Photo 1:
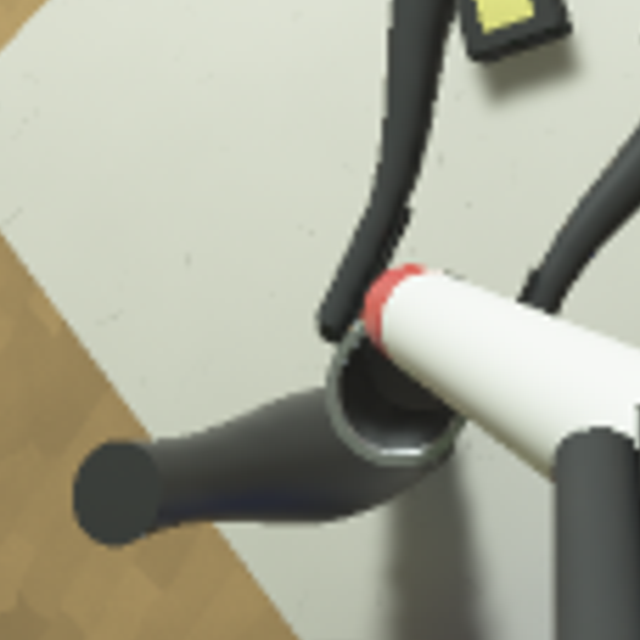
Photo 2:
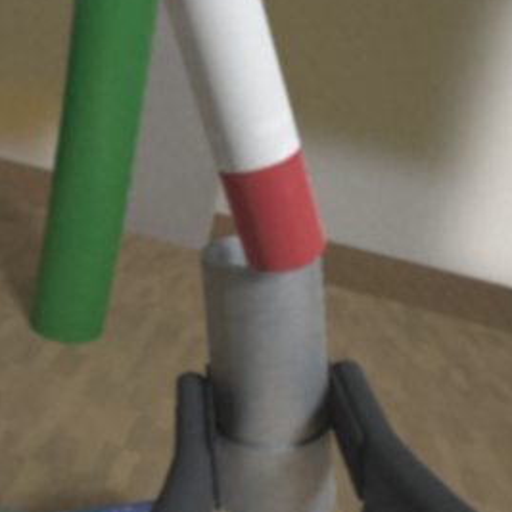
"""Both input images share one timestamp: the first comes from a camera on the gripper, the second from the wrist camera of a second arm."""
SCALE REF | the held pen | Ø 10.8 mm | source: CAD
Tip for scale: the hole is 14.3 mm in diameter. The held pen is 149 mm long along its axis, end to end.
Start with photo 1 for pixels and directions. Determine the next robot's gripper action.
Tilt the held pen's tail end 15.1° to the left and 2.9° toward the bottom of the picture, pivoting on its leading end. Shift the held pen 8.9 mm toward the bottom of the picture. Then guide it straight in.
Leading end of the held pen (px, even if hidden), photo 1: [408, 312]
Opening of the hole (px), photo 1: [400, 388]
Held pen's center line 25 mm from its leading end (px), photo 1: [446, 333]
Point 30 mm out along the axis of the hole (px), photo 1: [366, 445]
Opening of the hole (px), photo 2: [259, 248]
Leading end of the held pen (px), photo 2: [286, 256]
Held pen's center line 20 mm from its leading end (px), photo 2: [245, 116]
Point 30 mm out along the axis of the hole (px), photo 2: [244, 42]
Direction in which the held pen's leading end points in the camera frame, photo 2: [0.30, 0.91, 0.27]
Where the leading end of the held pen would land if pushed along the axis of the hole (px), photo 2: [287, 265]
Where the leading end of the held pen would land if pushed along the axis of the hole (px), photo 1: [409, 310]
